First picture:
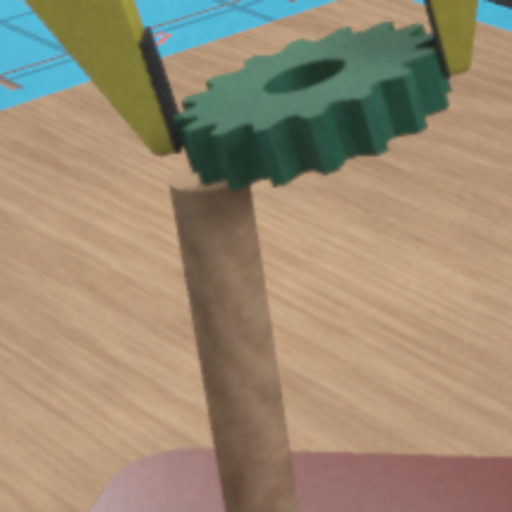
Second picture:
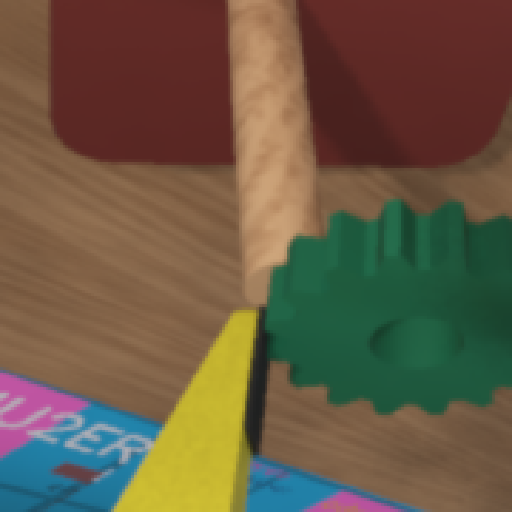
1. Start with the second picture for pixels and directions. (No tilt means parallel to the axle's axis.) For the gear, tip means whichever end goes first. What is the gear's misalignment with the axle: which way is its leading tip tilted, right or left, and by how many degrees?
Right, 10 degrees
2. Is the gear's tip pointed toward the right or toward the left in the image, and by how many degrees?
Toward the right, 10°
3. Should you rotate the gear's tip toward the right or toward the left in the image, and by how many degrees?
Toward the left, 10°
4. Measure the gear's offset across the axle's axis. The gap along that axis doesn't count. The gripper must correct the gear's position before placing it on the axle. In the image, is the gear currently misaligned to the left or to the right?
To the right
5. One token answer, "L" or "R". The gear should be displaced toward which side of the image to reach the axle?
L
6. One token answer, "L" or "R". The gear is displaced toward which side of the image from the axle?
R
